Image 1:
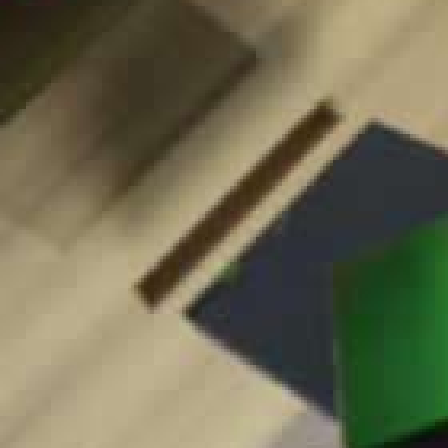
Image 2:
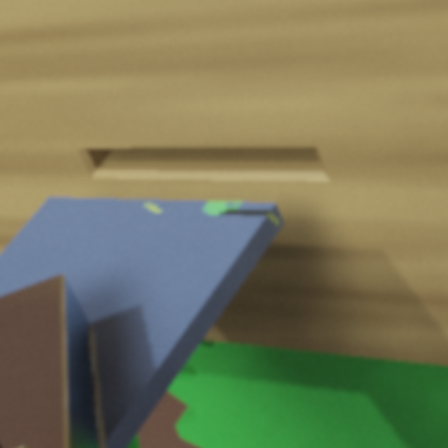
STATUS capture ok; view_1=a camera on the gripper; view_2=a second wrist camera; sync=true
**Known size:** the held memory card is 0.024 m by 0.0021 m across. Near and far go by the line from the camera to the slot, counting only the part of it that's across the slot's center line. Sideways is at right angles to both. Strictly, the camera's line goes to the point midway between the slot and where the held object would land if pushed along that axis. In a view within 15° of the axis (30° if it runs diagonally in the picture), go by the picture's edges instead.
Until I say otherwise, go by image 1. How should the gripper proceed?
It's lined up and straight, so guide it straight in.
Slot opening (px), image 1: [241, 200]
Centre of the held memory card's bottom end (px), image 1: [282, 220]
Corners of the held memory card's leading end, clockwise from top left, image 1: [370, 117], [380, 134], [191, 327], [179, 311]
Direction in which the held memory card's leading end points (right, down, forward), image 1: [-0.51, -0.17, 0.84]
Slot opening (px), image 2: [195, 163]
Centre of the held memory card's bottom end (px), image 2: [160, 207]
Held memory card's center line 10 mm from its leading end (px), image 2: [101, 283]
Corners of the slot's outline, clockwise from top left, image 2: [83, 153], [312, 152], [321, 175], [93, 173]
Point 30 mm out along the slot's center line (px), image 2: [11, 400]
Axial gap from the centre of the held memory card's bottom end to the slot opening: 6.2 mm
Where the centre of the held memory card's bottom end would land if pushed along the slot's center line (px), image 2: [194, 163]
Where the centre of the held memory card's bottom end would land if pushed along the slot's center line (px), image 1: [242, 199]
